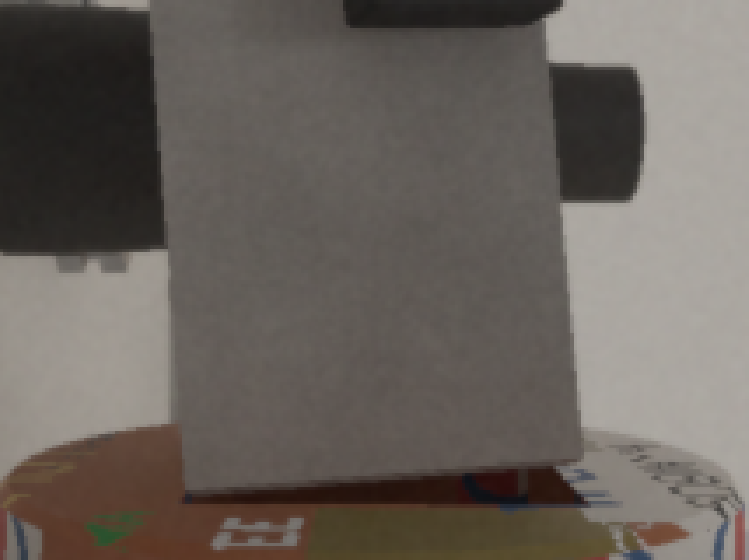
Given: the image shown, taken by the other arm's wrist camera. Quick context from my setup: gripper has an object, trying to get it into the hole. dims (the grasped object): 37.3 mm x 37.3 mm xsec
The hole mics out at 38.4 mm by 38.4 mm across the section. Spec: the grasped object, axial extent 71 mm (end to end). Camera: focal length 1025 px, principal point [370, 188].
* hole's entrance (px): [382, 465]
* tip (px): [383, 440]
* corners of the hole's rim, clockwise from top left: [233, 437], [528, 438], [591, 505], [177, 503]
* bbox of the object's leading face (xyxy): [194, 401, 575, 495]
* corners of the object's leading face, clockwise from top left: [242, 424], [520, 401], [575, 464], [194, 495]
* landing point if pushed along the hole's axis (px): [382, 466]
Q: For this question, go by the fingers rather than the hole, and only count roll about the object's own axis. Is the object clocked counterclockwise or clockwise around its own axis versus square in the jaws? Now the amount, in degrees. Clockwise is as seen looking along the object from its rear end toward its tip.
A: clockwise, 20°
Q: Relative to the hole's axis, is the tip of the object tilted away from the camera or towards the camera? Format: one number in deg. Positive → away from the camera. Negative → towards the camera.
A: 2
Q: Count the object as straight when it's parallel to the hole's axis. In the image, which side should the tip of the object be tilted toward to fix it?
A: Left
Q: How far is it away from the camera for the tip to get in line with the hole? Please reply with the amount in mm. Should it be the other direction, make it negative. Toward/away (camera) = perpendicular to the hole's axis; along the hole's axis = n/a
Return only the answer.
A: 0.3
